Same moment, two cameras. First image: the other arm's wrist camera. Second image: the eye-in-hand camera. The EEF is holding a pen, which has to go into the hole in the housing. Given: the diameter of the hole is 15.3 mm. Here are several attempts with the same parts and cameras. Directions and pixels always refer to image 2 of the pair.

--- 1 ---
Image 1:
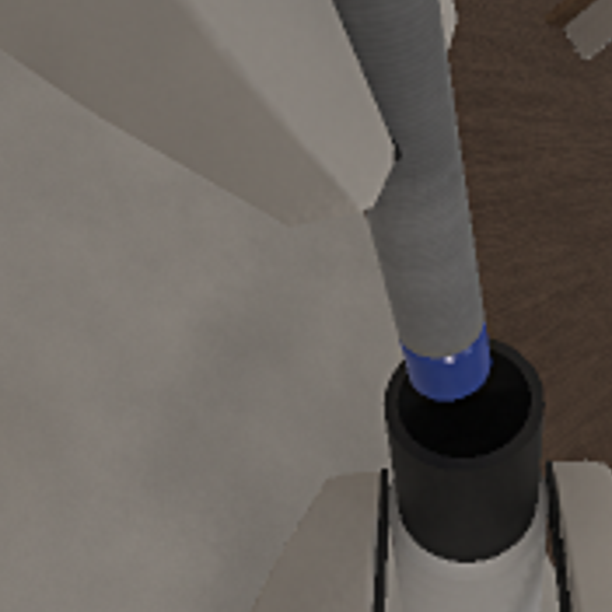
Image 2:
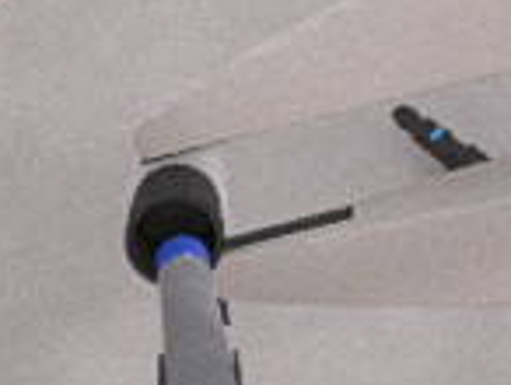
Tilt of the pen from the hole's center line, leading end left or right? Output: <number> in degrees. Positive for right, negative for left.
-4
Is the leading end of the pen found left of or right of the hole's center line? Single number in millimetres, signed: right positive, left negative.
1.5

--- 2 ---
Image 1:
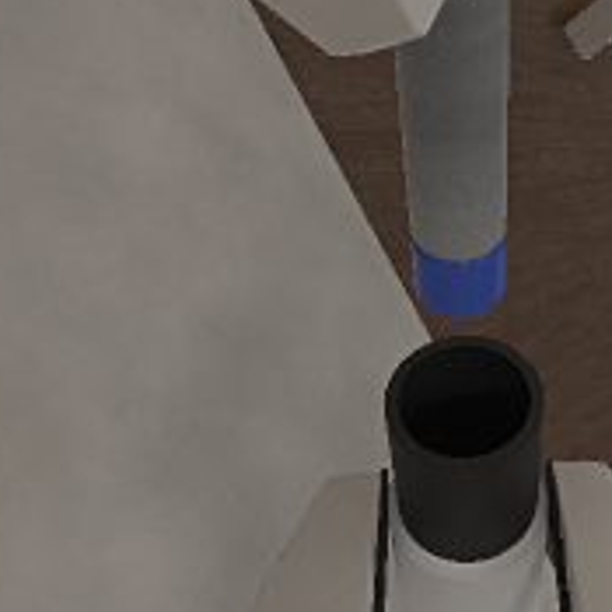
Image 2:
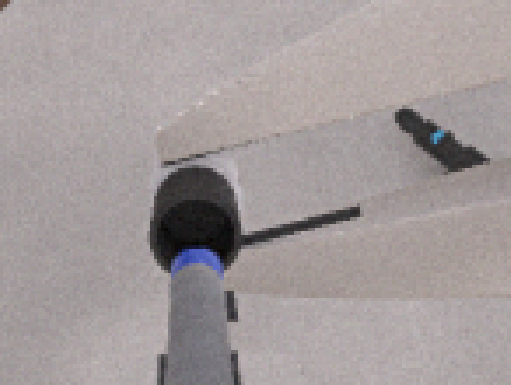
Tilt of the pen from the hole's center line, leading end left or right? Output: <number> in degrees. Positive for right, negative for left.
0
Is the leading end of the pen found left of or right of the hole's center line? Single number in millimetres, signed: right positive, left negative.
0.0
